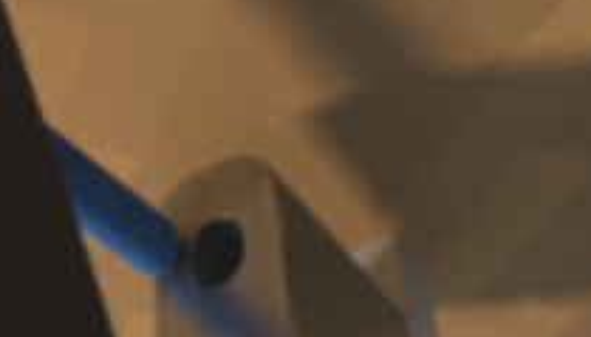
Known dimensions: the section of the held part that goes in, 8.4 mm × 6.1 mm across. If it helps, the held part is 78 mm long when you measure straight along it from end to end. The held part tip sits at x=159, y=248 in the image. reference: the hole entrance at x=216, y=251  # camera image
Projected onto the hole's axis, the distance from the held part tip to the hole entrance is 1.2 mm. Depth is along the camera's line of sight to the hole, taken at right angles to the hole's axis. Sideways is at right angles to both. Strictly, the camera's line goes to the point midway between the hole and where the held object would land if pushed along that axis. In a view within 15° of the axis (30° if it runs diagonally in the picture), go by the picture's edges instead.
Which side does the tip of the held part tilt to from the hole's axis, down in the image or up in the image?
up

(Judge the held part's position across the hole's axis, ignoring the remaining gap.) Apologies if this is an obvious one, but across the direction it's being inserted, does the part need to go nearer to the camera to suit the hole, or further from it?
nearer

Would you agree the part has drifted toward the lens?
No

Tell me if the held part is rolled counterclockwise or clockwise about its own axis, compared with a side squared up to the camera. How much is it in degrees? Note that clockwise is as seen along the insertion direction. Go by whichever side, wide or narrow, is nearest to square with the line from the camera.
clockwise, 30°

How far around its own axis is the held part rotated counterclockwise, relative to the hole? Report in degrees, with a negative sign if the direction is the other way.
9

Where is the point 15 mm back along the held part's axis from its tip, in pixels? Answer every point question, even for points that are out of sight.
x=85, y=192

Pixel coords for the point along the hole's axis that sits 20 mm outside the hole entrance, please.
x=125, y=167

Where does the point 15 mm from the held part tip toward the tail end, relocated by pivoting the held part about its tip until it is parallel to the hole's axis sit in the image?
x=91, y=188

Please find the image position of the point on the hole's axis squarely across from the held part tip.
x=211, y=246

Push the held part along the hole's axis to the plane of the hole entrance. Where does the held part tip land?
x=164, y=252
